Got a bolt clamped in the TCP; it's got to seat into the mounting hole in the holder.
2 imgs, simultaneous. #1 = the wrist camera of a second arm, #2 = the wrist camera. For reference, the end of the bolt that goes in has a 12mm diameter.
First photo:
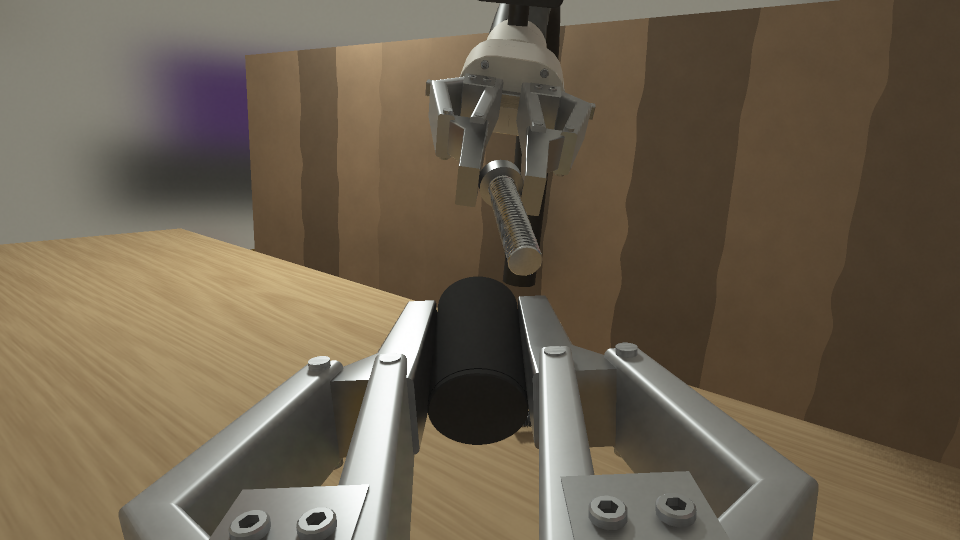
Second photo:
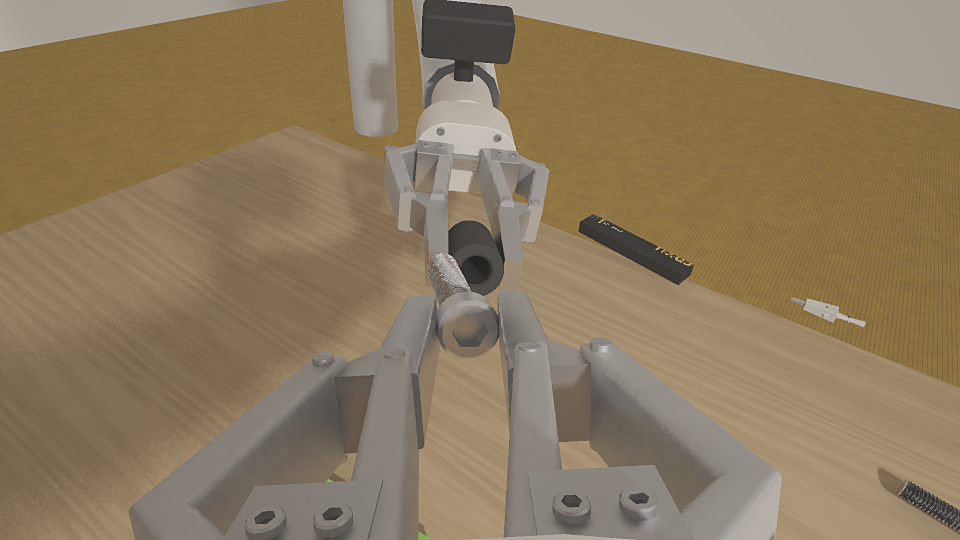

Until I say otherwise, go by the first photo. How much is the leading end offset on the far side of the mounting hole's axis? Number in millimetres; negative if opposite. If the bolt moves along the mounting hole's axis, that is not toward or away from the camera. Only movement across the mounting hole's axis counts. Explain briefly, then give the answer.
The first photo: leading end at [525, 261], mounting hole at [477, 309]
The second photo: leading end at [441, 266], mounting hole at [476, 271]
Let g be the gap along the axis, d the offset away from the first photo's camera, and s the offset to the right in the first photo
s ≈ 16.2 mm
In the first photo it looks 15.5 mm out along the axis: 0.59 g - 0.8 d + 0.07 s = 15.5
In the second photo it looks -5.2 mm out along the axis: 0.34 g + 0.87 d - 0.36 s = -5.2
Solving: g = 16.6 mm, d = -5.7 mm
Answer: -5.7
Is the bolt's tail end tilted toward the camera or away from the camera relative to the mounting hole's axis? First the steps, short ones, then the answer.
Leading end at [525, 261]
50 mm back along its center line: [504, 194]
If it were straight, that would be at [515, 197]
The difference has a component of 5.1 px toward the camera
At about 2.26 px/mm, that's 5.1 / 2.26 = 2.3 mm
Its tail end leans asin(2.3 / 50) = 3° that way, so its leading end points away from the camera
Answer: toward
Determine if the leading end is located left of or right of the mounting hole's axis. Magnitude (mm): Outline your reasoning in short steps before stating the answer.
Leading end at [525, 261], mounting hole at [477, 309]
Gap along the axis ≈ 16.5 mm
Pushed straight in, it lands at [529, 290]
Its miss has a component of 53.1 px right
Scale that way ≈ 3.27 px/mm
Offset = 53.1 / 3.27 = 16.2 mm
Answer: right, 16.2 mm
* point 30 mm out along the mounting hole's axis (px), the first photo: [477, 259]
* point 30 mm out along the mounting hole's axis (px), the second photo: [483, 297]
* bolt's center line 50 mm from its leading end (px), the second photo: [462, 313]
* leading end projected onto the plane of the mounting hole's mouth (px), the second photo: [440, 254]
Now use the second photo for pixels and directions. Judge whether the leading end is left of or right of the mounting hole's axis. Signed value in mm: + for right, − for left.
-13.7
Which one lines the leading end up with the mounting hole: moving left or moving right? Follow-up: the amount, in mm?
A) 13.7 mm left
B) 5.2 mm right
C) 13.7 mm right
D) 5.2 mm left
C
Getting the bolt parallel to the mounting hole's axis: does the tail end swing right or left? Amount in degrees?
left, 6°
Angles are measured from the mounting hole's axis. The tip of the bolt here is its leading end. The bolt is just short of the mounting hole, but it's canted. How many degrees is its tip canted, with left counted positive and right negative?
+6°
